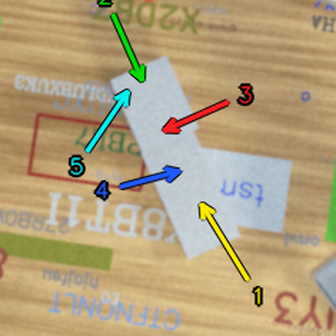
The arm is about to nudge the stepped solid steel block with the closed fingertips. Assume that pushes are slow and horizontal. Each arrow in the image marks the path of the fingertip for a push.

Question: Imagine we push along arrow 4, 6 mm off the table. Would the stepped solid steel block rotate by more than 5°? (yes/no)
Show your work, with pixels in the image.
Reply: The push goes from [121, 186] to [178, 171].
In the image, it goes mostly right.
The center of mass is at [163, 130].
The push's line passes below the center of mass.
Pushing right, below the center of mass, turns it counterclockwise.
Answer: yes
